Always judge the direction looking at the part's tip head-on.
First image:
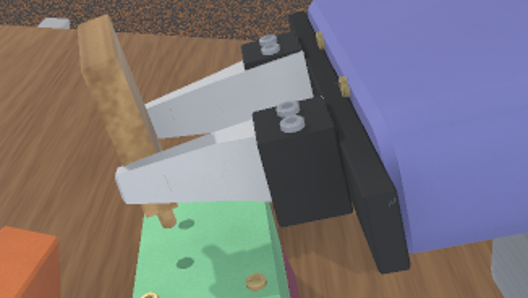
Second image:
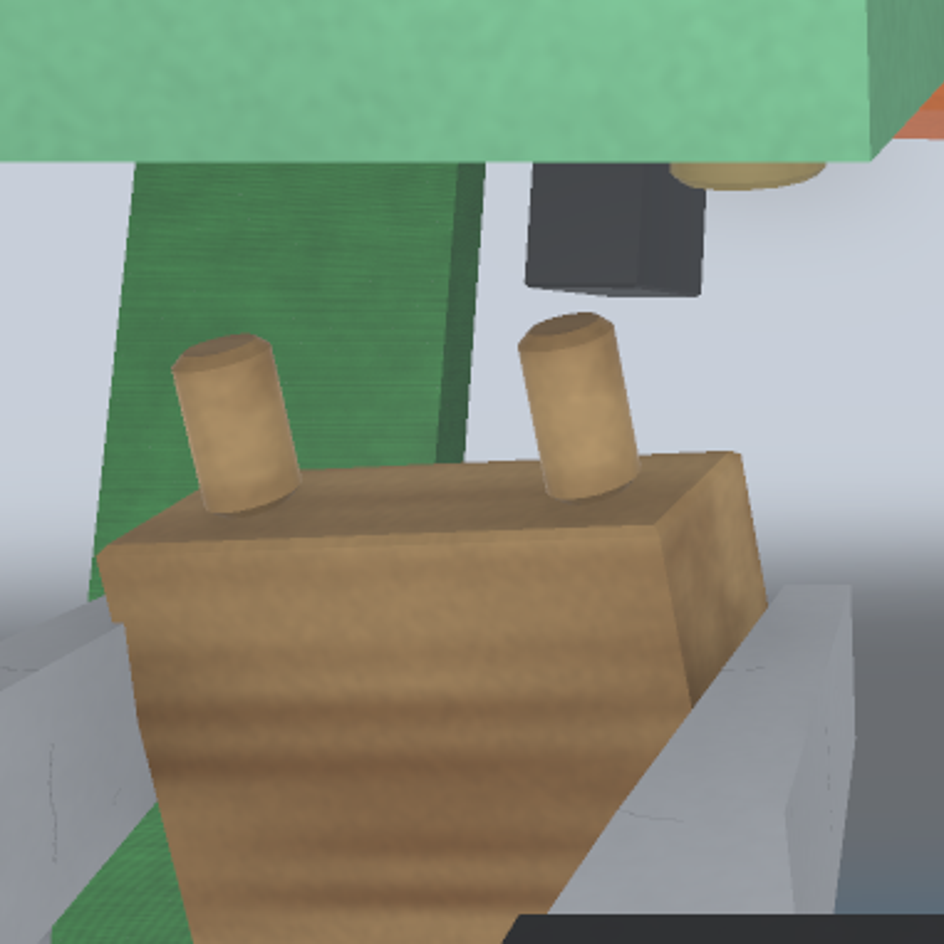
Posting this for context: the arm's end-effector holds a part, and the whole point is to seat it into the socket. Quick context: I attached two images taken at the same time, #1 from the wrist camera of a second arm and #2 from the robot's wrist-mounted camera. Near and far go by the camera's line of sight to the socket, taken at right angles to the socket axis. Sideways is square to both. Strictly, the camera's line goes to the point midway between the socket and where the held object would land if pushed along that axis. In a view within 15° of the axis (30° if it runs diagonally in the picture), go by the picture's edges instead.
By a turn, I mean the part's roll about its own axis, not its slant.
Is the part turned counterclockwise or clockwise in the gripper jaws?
Clockwise
